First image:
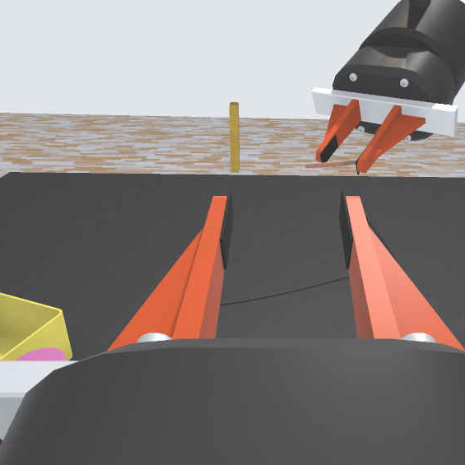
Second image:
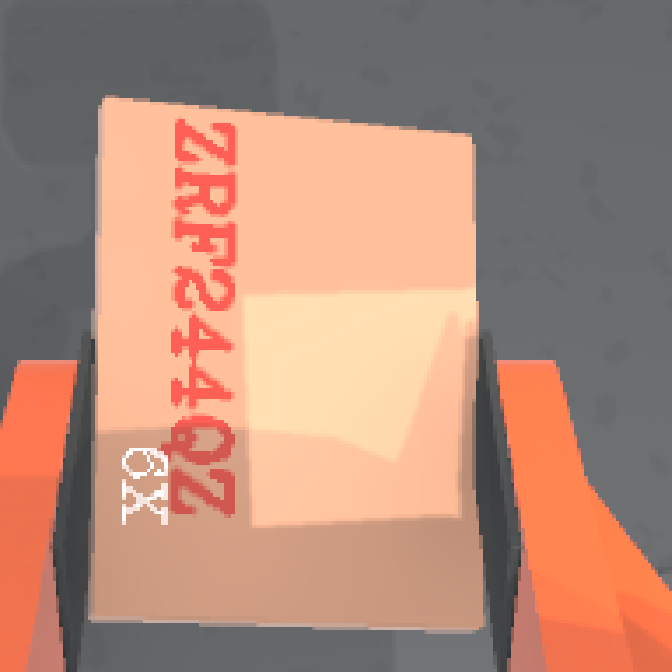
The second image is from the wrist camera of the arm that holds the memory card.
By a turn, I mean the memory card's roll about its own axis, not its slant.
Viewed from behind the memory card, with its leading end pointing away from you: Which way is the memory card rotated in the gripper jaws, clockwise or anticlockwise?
Clockwise

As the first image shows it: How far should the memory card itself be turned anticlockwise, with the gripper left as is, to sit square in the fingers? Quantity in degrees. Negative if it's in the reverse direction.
-15.0
